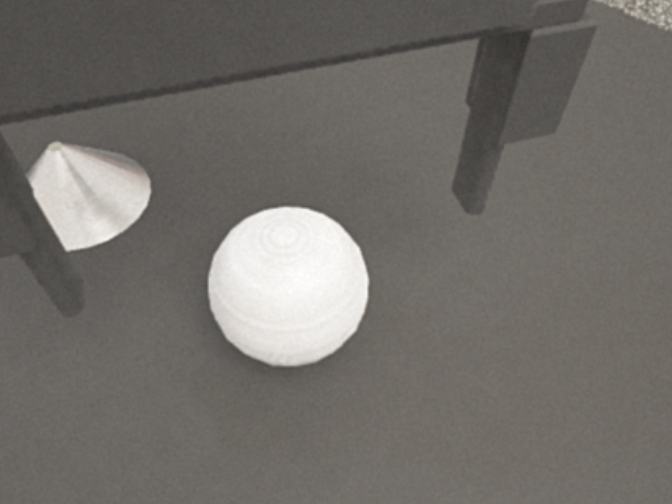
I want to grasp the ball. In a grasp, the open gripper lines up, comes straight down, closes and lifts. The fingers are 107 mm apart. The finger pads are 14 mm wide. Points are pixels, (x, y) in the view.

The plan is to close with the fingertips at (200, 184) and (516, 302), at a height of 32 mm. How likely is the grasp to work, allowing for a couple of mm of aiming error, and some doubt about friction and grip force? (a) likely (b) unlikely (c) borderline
b
